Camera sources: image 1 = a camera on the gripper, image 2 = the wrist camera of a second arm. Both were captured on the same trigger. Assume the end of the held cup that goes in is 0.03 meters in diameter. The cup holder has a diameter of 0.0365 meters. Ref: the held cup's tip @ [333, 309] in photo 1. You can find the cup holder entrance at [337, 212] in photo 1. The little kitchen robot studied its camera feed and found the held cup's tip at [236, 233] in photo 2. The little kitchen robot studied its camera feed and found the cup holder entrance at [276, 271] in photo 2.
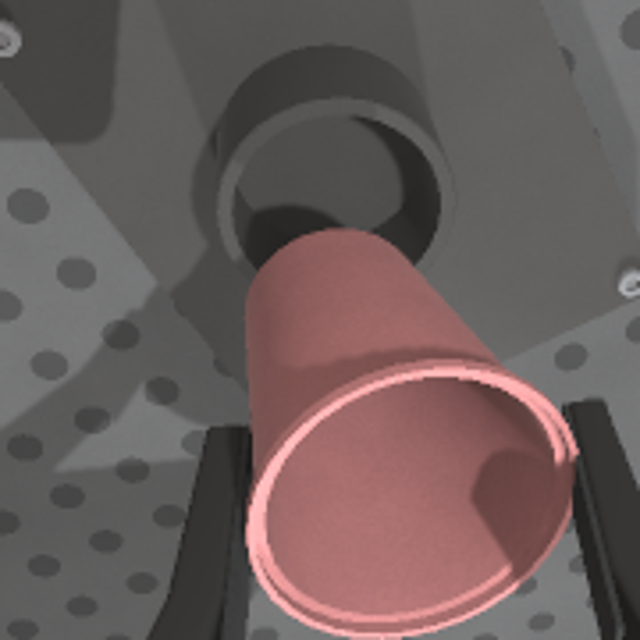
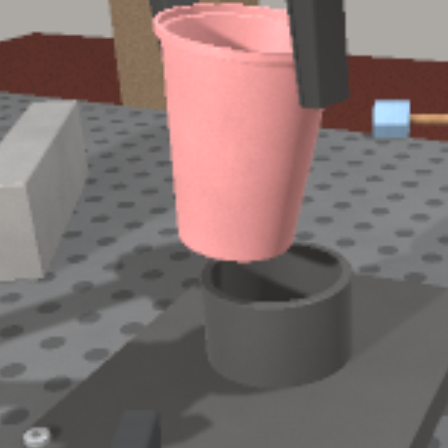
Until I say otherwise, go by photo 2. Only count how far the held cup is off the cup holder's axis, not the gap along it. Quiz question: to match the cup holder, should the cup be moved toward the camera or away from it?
Away from it

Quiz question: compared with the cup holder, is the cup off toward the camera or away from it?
Toward it

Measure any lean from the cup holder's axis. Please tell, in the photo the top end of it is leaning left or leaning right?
right

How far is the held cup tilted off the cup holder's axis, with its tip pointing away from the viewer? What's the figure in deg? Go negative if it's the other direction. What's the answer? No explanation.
+4

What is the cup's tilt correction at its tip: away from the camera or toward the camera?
The tip needs 4° toward the camera.
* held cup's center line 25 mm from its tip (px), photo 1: [367, 390]
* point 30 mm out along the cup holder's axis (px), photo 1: [354, 309]
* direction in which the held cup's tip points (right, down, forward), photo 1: [-0.25, -0.50, 0.83]
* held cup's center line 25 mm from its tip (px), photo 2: [242, 143]
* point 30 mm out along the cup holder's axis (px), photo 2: [270, 166]
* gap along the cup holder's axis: 13.8 mm
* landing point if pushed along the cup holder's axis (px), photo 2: [239, 280]
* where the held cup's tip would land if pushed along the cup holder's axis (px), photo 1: [327, 266]
